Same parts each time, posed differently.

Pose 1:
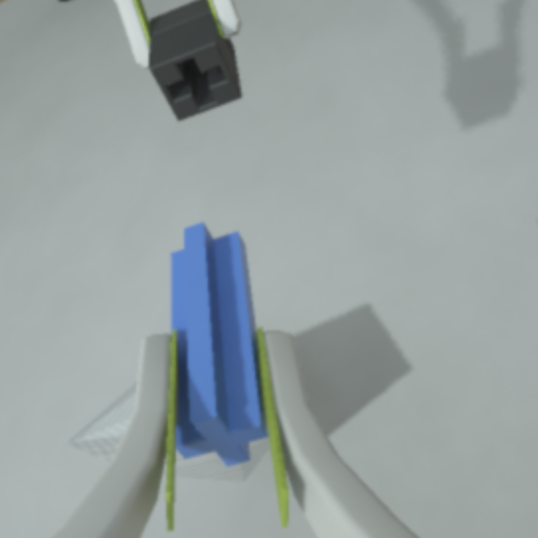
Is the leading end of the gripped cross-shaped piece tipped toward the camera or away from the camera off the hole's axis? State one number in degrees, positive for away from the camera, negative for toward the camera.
0
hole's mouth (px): (196, 84)
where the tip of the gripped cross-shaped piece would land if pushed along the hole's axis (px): (196, 83)
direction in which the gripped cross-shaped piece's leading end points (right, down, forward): [-0.04, -0.61, 0.79]

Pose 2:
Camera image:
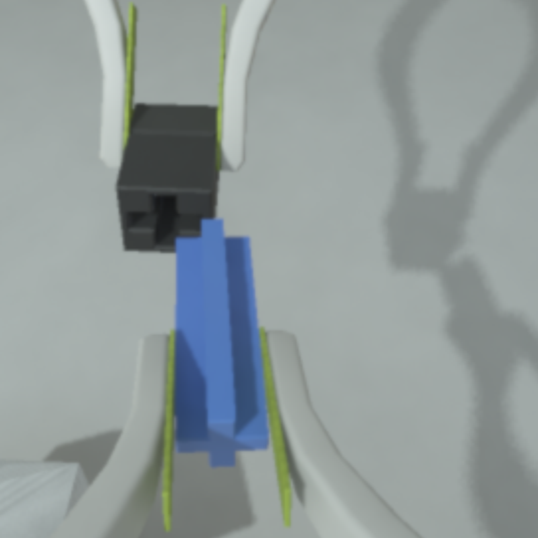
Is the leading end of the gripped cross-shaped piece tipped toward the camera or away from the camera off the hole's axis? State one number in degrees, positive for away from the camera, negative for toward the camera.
1
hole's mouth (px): (165, 223)
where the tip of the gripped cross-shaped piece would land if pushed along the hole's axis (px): (214, 225)
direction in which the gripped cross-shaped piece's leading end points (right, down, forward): [-0.02, -0.65, 0.76]

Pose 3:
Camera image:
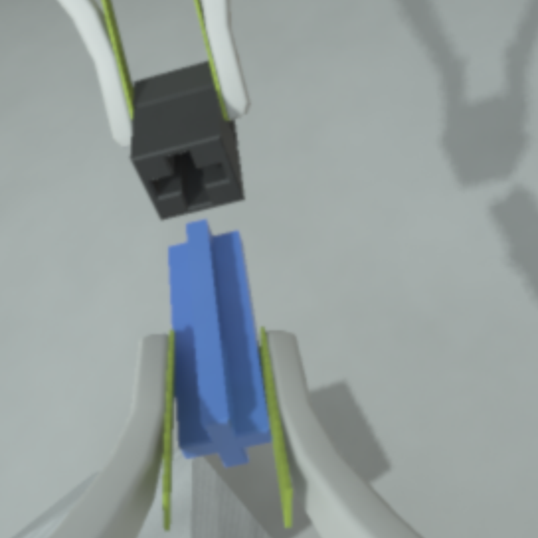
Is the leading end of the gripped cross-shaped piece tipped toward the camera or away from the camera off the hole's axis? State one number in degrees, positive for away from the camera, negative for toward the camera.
0
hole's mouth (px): (189, 181)
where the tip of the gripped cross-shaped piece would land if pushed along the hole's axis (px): (202, 196)
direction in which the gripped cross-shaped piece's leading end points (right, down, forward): [-0.07, -0.64, 0.76]

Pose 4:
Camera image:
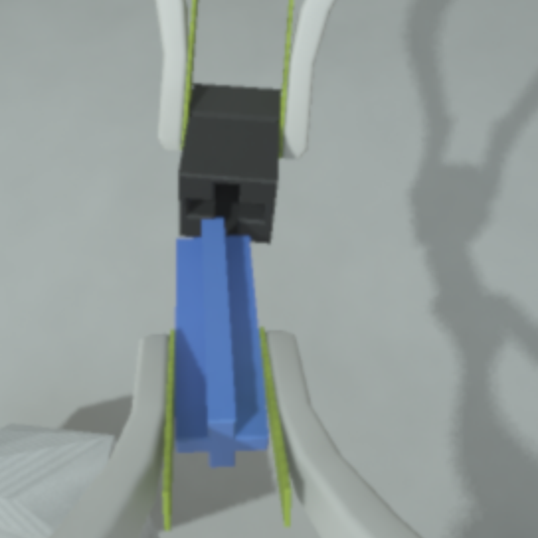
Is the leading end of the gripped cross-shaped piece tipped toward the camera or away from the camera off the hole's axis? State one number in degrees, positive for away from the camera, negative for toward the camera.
4
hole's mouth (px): (226, 211)
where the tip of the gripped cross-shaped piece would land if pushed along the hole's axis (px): (214, 224)
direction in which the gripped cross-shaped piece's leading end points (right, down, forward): [-0.02, -0.65, 0.76]
